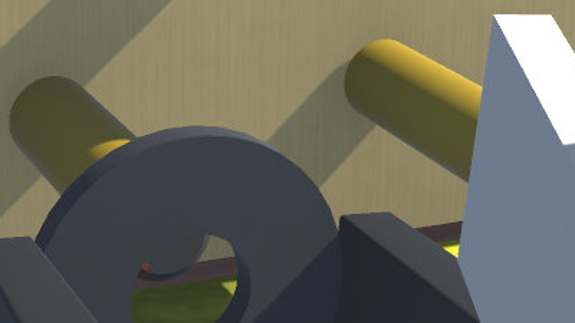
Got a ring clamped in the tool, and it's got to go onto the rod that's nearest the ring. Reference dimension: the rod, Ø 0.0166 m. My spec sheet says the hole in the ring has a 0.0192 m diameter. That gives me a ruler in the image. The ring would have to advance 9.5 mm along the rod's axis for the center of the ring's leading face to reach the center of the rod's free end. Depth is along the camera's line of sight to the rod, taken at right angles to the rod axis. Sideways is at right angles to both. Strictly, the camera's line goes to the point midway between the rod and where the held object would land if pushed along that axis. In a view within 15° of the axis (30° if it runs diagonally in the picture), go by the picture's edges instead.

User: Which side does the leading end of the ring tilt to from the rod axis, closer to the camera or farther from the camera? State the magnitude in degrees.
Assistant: 1° farther
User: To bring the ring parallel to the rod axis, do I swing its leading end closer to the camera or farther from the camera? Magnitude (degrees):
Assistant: 1° closer
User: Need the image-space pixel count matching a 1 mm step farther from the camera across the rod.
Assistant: 5.5
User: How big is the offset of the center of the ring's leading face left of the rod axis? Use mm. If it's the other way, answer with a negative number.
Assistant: 3.5
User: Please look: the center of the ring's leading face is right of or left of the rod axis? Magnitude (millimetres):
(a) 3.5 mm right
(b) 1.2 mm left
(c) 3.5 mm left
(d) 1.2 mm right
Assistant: c
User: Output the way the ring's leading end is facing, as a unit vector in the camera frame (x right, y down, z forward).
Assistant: [-0.32, -0.21, 0.92]
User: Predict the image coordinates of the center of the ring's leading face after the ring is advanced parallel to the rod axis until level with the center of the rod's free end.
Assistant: (155, 257)
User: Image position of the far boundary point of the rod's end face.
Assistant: (191, 261)
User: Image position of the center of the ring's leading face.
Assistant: (179, 281)
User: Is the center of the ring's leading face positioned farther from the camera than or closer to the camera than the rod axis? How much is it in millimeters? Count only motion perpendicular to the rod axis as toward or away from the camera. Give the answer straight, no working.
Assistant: 1.1 mm farther
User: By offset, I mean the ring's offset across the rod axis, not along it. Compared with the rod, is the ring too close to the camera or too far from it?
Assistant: Too far
